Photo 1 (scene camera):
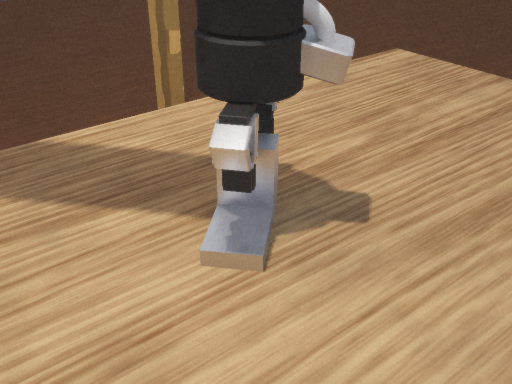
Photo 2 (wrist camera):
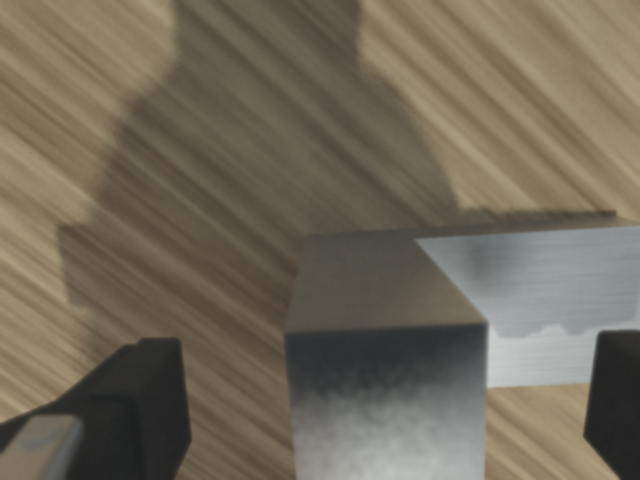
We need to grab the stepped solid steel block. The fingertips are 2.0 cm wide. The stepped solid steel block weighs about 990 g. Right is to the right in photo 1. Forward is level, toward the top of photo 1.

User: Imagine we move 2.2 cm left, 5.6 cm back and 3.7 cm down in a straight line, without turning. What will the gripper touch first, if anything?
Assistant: The stepped solid steel block
